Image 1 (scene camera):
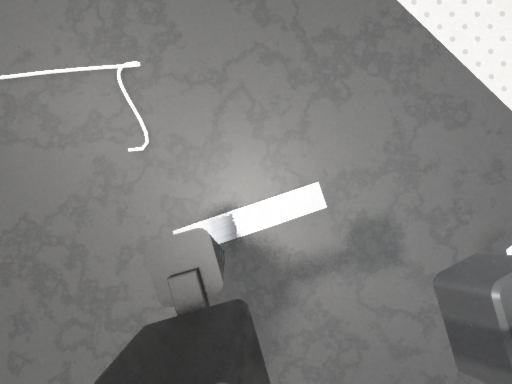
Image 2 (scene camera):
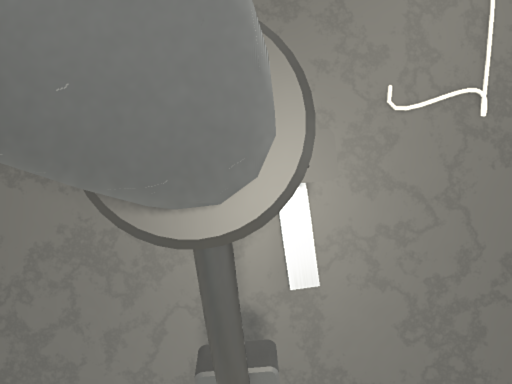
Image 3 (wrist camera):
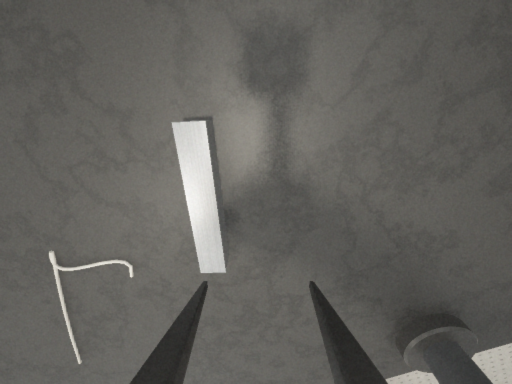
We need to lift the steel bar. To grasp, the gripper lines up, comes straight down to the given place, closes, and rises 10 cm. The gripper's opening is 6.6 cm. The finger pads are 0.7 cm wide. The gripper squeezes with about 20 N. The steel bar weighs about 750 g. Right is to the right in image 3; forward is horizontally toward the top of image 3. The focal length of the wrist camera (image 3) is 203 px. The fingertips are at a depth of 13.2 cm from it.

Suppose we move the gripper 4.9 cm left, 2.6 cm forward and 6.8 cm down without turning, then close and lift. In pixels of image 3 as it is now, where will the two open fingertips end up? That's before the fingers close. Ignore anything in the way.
[168, 203] and [240, 202]

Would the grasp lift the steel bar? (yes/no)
yes

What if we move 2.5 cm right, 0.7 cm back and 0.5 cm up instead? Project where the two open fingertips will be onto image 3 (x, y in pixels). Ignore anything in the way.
[245, 298] and [349, 298]

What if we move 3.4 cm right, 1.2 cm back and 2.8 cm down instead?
[259, 268] and [342, 268]

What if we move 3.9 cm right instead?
[268, 284] and [370, 284]
